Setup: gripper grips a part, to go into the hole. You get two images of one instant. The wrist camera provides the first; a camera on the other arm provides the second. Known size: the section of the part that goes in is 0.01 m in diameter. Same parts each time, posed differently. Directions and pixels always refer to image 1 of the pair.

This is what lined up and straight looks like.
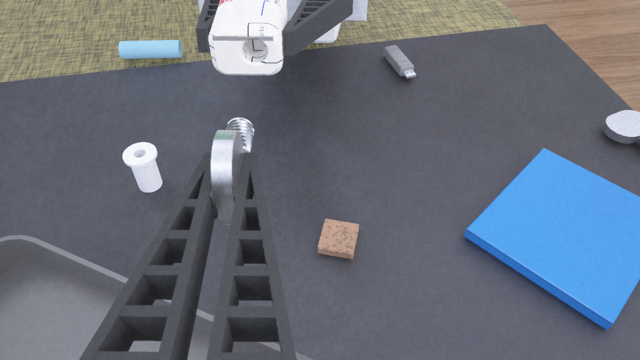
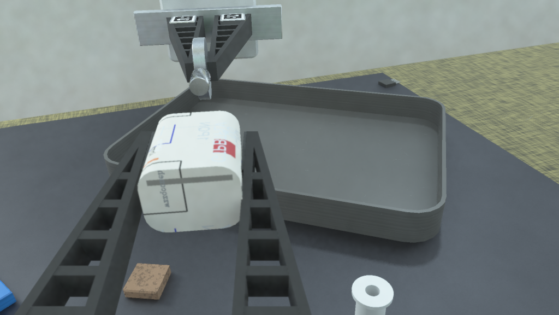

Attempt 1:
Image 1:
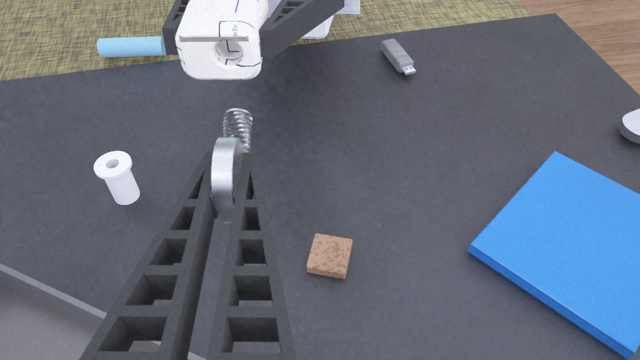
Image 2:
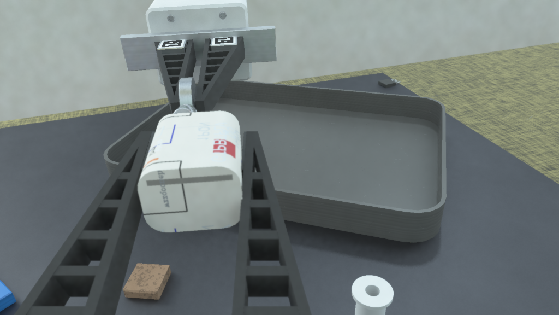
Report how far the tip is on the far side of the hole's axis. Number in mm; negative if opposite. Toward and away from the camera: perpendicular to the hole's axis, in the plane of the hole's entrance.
+3.9
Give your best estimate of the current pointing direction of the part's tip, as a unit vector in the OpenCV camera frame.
[0.01, -0.90, 0.44]

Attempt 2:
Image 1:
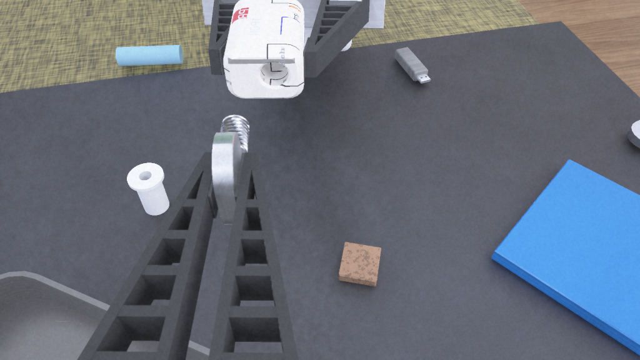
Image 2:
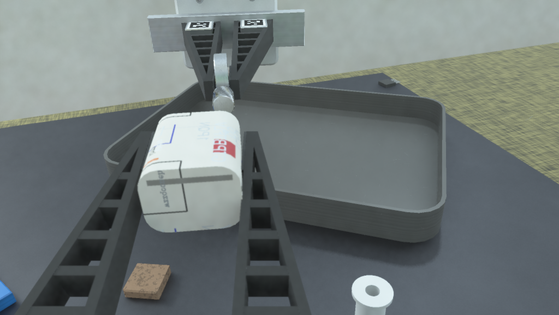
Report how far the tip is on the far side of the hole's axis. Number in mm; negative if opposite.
+3.1
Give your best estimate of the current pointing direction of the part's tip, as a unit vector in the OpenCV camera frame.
[-0.05, -0.77, 0.63]

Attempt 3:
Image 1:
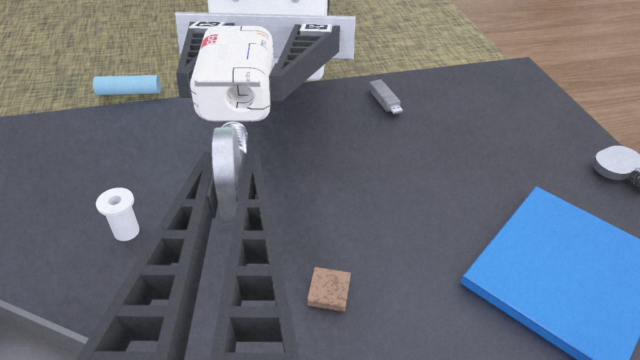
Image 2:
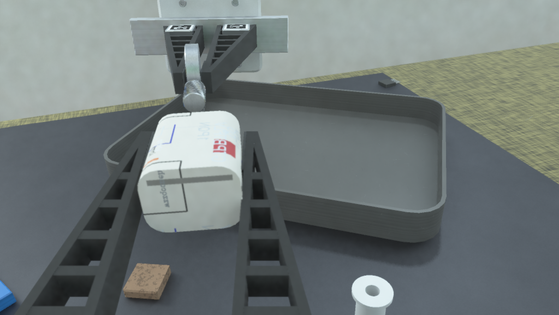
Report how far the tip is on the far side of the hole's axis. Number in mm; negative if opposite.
-2.4
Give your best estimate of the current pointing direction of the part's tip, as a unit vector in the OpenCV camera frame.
[-0.09, -0.64, 0.77]

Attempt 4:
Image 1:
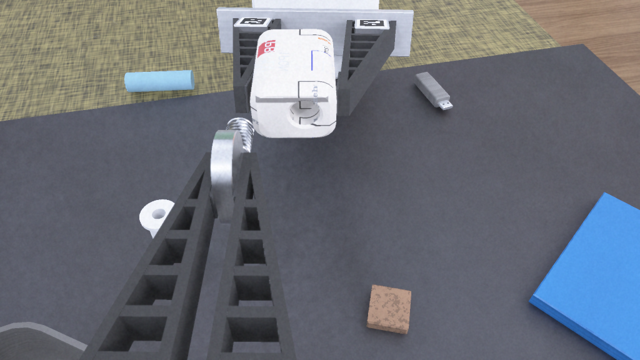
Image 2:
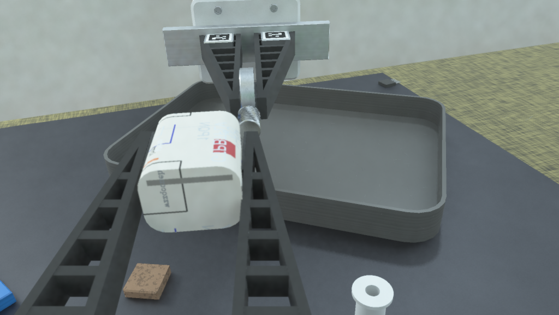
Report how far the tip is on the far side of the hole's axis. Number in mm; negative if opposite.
+4.8
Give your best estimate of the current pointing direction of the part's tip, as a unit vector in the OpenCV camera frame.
[0.01, -0.72, 0.69]
